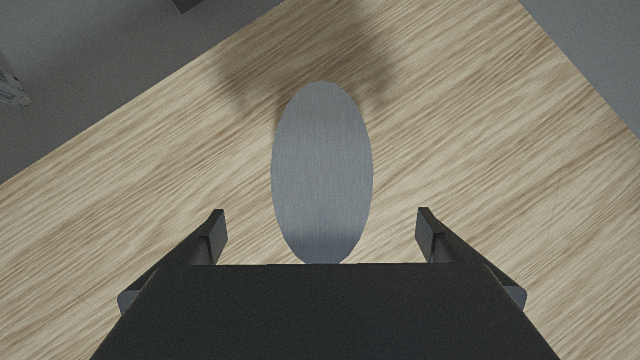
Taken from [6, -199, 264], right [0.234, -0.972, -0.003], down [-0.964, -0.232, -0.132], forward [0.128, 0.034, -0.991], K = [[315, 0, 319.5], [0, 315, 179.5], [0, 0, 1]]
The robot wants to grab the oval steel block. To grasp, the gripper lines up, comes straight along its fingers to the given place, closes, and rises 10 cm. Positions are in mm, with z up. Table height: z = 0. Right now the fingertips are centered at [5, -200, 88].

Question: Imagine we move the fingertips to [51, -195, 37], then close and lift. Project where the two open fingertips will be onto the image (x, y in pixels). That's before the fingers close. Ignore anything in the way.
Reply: [258, 161] and [401, 159]

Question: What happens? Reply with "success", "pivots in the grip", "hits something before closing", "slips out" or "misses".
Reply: misses

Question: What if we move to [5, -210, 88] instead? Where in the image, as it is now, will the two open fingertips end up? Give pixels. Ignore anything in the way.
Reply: [244, 229] and [434, 227]

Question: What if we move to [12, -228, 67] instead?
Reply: [283, 225] and [453, 223]

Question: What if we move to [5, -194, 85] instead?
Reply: [218, 222] and [404, 220]

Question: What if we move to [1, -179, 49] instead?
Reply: [212, 223] and [366, 221]
